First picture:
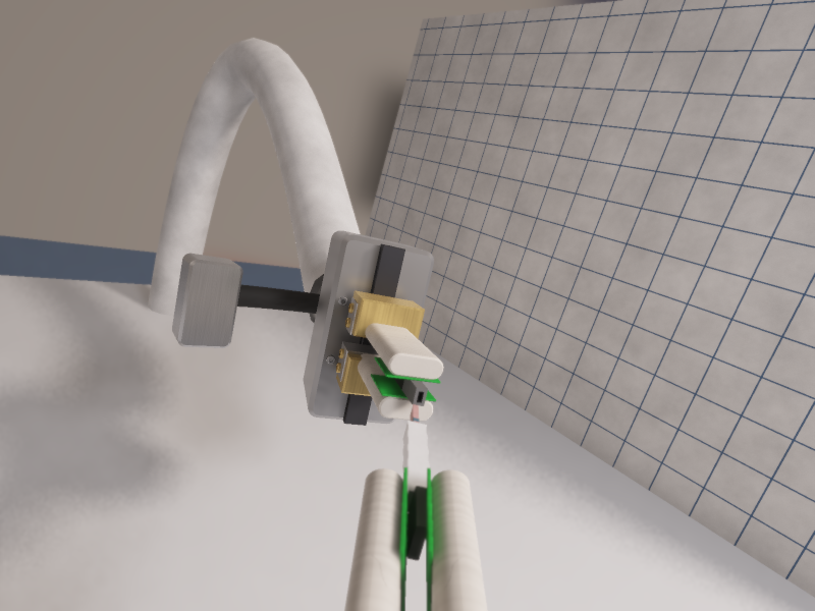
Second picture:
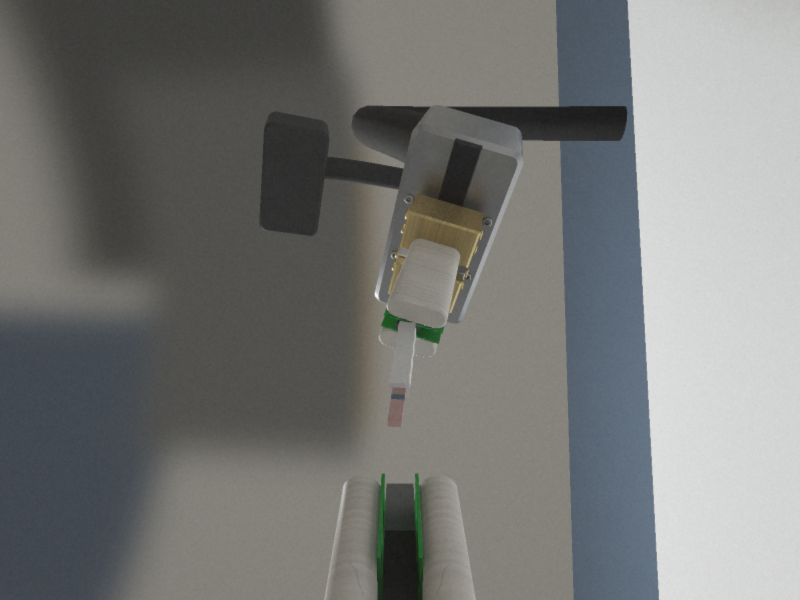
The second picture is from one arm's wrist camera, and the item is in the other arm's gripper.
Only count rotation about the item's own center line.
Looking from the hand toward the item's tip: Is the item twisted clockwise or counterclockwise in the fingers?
Clockwise
